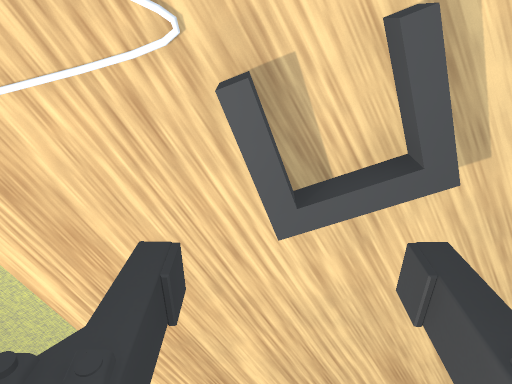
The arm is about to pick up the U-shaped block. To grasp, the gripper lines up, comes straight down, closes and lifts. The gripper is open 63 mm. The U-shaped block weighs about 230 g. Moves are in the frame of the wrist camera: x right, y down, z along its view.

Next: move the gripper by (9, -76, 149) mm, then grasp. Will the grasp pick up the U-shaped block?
No

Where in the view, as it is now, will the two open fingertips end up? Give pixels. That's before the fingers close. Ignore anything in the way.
(238, 117) and (325, 117)

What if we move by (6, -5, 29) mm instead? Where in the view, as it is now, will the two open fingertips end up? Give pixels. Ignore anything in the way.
(215, 236) and (384, 236)

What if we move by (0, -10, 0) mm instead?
(183, 232) and (400, 233)

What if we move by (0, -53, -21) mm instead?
(164, 55) and (439, 55)

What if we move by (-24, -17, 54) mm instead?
(156, 201) and (296, 202)

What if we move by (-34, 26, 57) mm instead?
(135, 295) and (273, 296)

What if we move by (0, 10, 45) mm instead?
(205, 266) and (355, 267)

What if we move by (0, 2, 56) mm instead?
(209, 244) and (348, 244)
